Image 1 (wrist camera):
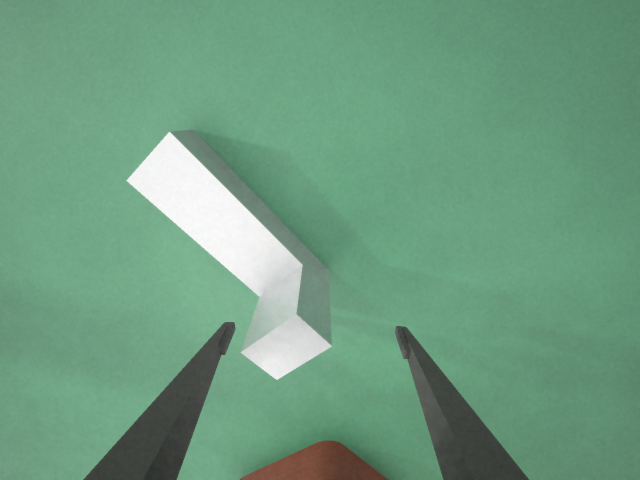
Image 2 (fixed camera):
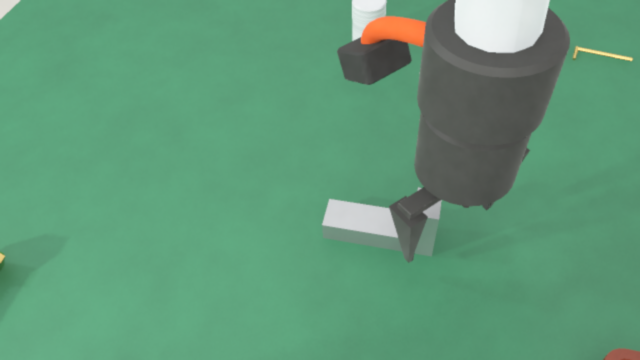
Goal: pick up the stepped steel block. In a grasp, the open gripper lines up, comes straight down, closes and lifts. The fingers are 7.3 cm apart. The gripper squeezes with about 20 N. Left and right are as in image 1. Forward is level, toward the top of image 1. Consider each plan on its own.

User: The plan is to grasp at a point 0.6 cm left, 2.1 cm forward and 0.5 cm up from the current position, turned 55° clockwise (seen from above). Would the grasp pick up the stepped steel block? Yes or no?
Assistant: Yes

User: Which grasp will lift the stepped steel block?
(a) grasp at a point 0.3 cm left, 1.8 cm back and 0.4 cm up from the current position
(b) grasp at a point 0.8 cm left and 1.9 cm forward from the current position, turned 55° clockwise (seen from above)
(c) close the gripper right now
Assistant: (b)

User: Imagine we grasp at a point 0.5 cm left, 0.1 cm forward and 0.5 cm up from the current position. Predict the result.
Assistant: A finger catches its edge, and pushes it aside.

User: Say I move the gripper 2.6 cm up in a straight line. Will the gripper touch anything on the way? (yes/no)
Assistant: no

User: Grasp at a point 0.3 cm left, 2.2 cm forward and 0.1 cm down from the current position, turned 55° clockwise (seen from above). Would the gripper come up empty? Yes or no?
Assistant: No
